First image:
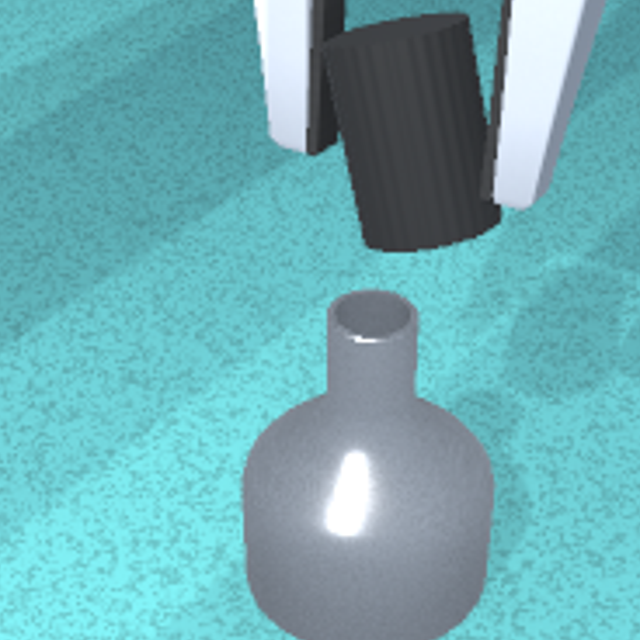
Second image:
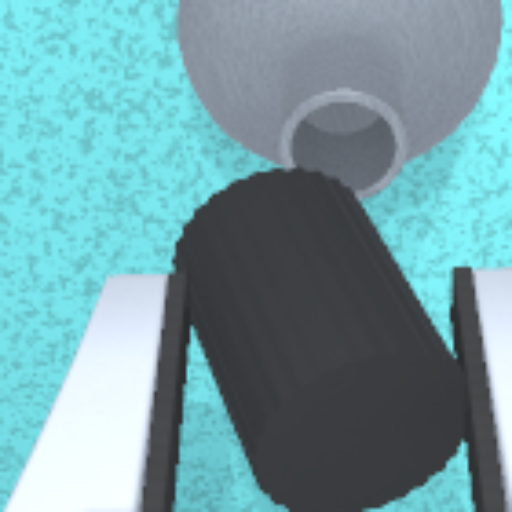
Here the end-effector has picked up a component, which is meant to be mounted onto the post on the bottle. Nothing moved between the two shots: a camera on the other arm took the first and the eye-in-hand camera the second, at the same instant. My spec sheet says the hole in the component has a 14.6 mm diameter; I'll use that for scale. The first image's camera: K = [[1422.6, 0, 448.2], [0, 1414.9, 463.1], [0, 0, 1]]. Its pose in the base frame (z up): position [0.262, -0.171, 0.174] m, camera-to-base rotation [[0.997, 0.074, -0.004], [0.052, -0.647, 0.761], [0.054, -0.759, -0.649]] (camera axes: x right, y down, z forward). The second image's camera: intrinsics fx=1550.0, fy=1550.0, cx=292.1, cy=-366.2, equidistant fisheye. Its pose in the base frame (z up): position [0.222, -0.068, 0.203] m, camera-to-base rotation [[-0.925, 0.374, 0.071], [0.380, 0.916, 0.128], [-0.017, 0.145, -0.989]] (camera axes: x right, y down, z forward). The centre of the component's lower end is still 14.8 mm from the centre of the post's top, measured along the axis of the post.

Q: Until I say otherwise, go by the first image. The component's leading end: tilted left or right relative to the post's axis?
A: Right
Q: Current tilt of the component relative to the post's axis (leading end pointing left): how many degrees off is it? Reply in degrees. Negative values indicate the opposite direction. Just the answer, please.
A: -13
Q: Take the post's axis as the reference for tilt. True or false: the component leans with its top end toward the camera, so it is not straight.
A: False
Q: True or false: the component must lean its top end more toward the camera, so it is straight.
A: True
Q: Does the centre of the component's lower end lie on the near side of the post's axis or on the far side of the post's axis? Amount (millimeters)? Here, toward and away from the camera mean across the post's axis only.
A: 0.4 mm to the far side
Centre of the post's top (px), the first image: x=372, y=313
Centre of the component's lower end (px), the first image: x=433, y=229
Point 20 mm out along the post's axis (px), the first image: x=375, y=196
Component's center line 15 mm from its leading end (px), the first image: x=413, y=125
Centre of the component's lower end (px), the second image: x=271, y=248
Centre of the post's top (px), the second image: x=343, y=148
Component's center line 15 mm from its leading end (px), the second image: x=318, y=343
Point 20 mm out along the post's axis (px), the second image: x=345, y=242
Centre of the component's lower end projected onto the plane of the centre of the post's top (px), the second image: x=275, y=179
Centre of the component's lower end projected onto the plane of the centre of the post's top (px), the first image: x=428, y=314
